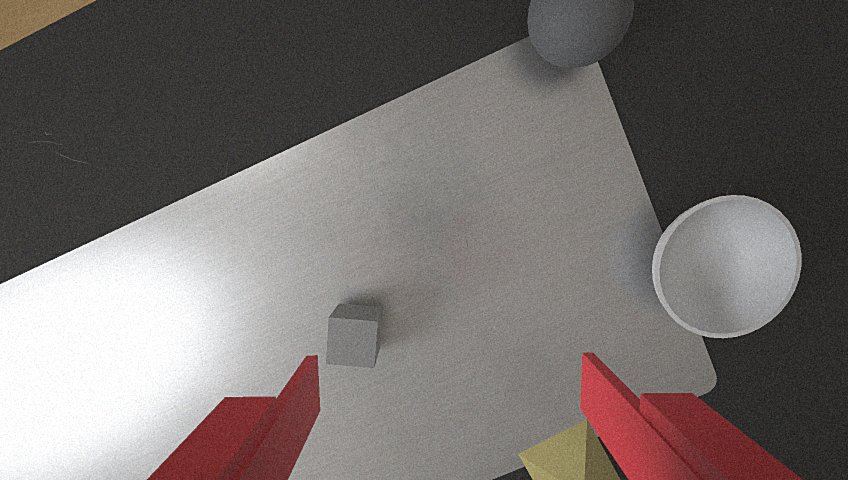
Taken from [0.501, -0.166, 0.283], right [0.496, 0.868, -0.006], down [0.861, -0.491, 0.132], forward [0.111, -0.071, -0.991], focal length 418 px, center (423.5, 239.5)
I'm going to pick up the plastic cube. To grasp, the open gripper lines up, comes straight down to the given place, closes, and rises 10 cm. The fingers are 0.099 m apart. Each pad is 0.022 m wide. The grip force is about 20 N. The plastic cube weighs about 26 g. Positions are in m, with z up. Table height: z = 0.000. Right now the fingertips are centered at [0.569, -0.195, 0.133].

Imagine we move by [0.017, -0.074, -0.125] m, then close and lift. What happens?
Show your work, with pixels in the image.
Open fingertips: [287, 367] and [430, 365]
Their height above the table: 0.008 m
Way in: clear.
The fingers overlap it by 0.023 m from their tips.
They only catch its edge, so the first finger pushes it aside.
Answer: A finger catches its edge, and pushes it aside.

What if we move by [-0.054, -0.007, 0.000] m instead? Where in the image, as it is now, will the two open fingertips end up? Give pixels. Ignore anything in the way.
[225, 270] and [495, 267]

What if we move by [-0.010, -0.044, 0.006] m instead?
[201, 422] and [468, 419]

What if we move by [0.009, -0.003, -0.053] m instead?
[350, 350] and [545, 348]

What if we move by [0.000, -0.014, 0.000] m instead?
[288, 399] and [546, 396]
